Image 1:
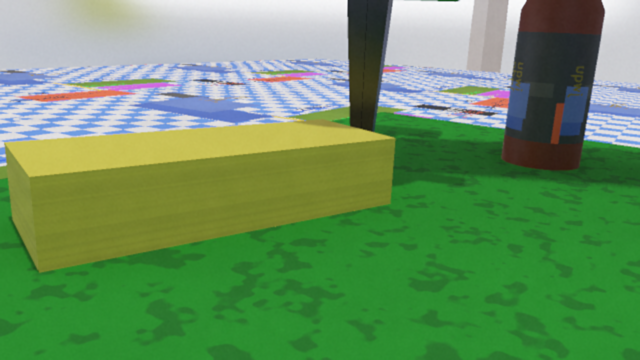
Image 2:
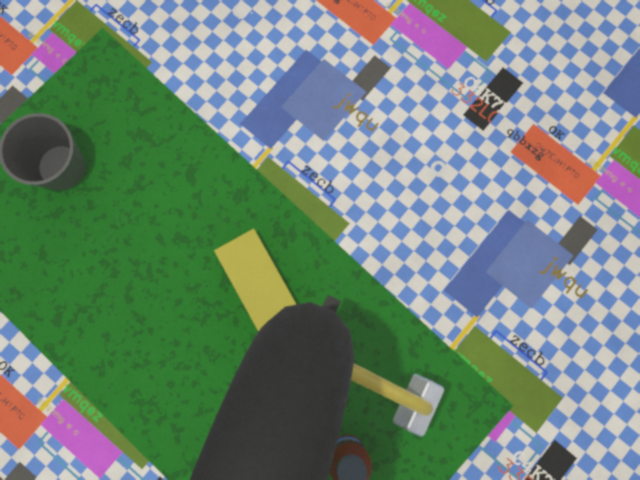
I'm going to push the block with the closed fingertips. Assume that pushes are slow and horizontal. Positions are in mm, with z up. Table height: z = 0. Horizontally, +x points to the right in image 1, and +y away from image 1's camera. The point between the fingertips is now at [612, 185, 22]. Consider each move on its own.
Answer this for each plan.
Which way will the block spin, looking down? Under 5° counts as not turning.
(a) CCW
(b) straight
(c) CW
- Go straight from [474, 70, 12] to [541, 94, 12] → a
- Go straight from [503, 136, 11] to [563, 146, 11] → c
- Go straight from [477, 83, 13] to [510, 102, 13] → b
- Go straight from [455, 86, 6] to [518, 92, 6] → a
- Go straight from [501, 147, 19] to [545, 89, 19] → a
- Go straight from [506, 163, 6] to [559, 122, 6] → b
